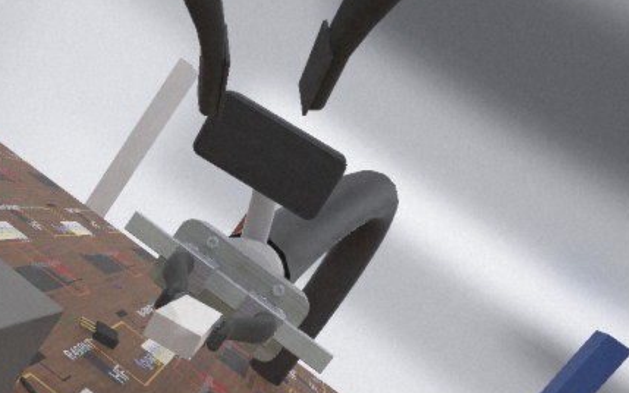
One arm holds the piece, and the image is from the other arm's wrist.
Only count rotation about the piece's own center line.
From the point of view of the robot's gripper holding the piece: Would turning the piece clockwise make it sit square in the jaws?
no
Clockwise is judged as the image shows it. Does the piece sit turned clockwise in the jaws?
no
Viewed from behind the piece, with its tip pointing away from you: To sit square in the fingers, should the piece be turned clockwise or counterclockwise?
counterclockwise
